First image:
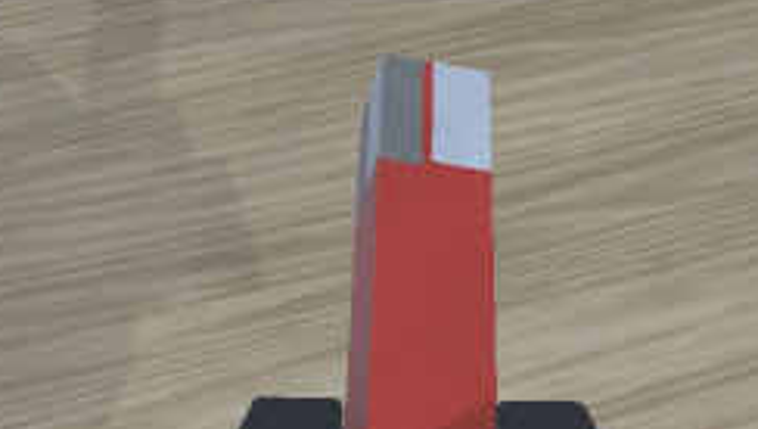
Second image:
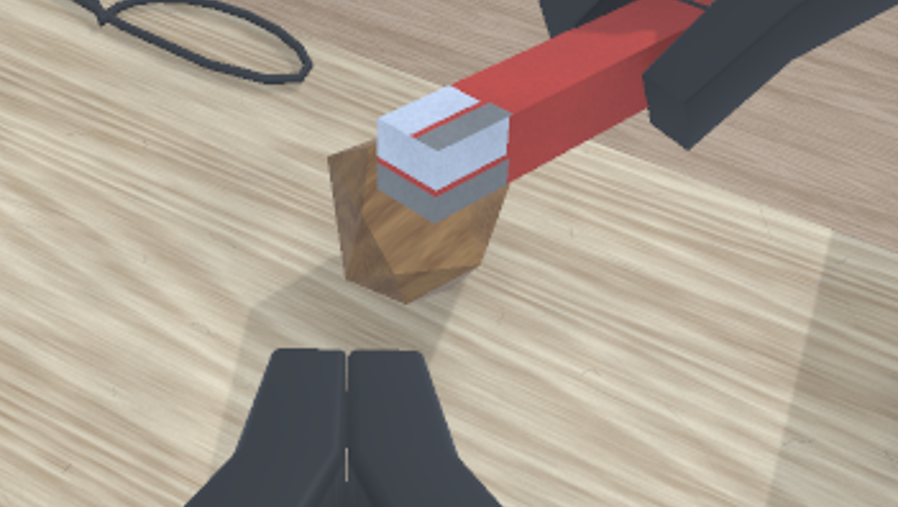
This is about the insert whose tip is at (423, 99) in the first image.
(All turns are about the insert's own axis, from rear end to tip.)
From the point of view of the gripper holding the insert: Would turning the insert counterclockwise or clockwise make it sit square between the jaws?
Counterclockwise

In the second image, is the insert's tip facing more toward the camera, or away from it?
Toward

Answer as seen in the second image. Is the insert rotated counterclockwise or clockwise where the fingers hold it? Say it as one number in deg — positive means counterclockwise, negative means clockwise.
+13
